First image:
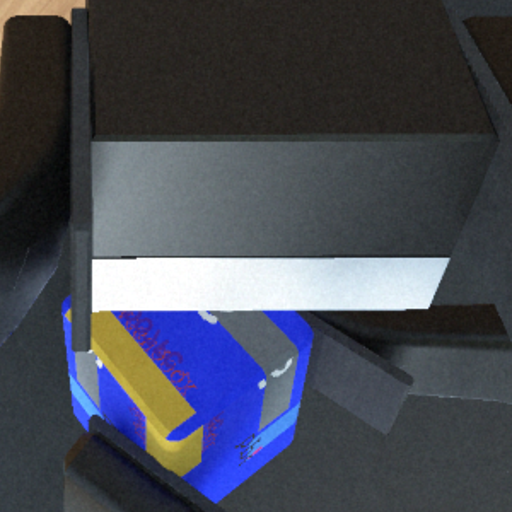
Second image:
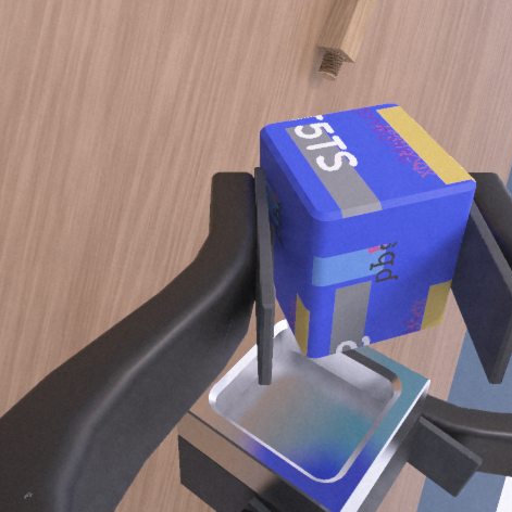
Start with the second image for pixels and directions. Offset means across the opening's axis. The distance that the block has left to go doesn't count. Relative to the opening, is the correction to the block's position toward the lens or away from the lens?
Toward the lens

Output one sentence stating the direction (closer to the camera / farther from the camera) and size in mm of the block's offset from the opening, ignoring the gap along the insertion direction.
The block is 3.0 mm farther from the camera.

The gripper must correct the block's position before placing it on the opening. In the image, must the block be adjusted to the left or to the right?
To the left

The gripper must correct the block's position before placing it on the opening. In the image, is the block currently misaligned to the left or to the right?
To the right

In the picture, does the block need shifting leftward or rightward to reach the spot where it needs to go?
It needs shifting leftward.

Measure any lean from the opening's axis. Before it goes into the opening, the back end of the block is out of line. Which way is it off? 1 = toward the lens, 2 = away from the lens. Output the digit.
1

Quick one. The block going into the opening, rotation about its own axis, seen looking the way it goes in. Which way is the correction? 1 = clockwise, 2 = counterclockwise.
2

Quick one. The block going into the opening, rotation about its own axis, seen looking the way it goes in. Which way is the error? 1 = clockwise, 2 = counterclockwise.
1

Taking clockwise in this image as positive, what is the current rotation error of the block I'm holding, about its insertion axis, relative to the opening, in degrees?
+35°

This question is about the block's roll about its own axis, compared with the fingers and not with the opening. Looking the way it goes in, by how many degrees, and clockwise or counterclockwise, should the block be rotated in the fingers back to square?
It should be rotated 17° clockwise back to square.

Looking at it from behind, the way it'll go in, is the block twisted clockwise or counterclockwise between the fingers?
counterclockwise

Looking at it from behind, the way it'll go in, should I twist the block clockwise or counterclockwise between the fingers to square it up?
clockwise
